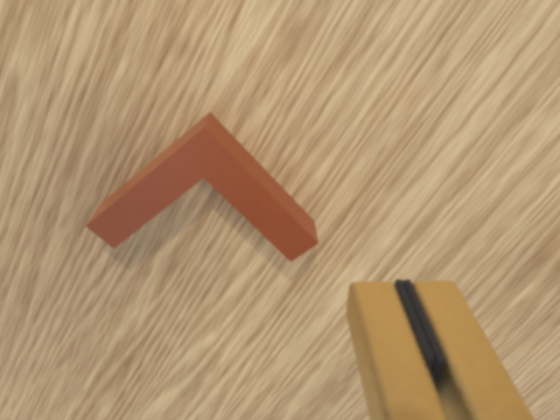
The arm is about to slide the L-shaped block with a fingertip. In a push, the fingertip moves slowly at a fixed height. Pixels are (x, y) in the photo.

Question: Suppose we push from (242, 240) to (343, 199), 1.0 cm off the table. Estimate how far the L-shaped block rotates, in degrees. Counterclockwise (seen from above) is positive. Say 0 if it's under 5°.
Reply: 33
